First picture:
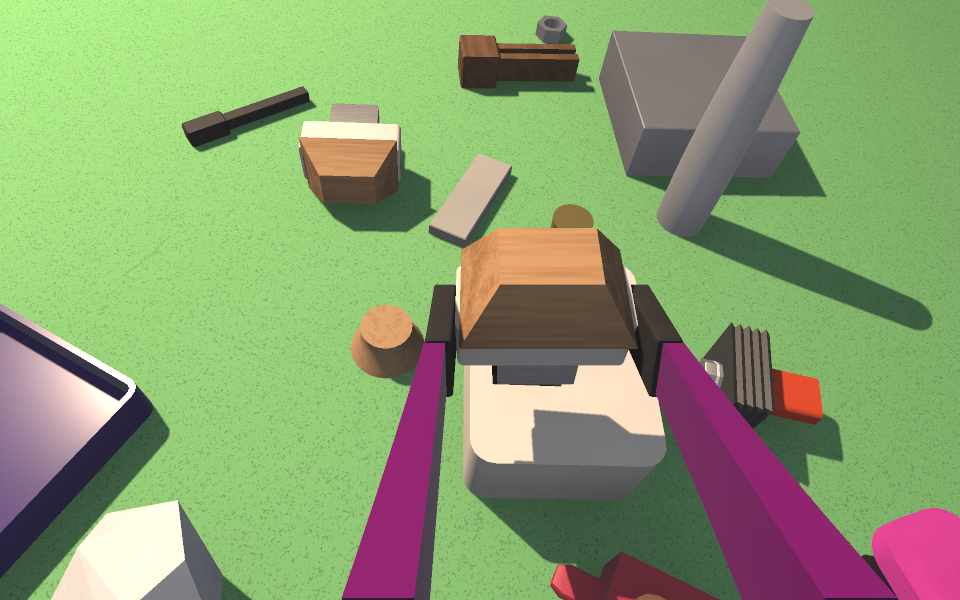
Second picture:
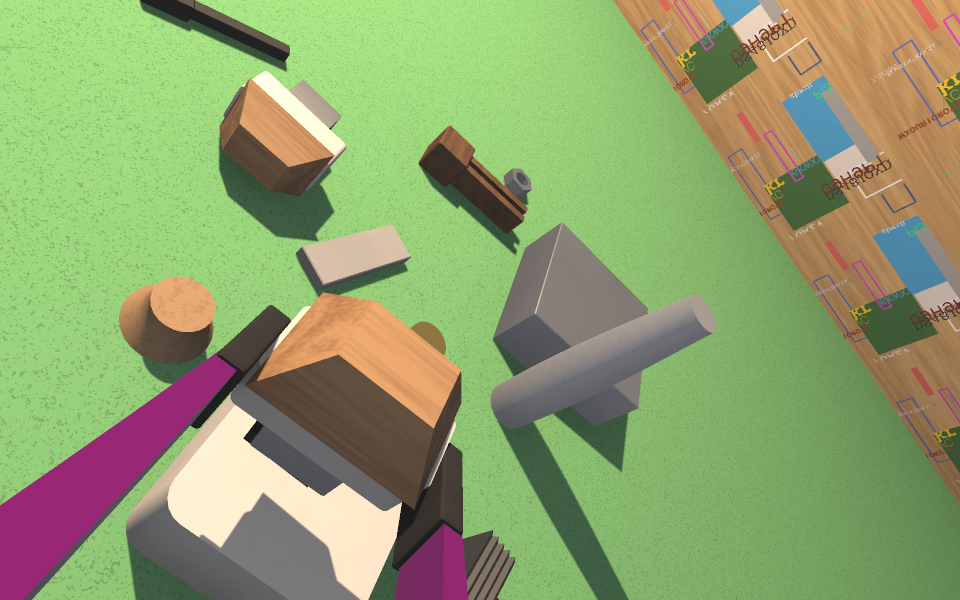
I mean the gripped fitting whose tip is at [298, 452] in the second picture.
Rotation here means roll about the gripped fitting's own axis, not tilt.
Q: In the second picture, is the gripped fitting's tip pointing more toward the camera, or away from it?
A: away
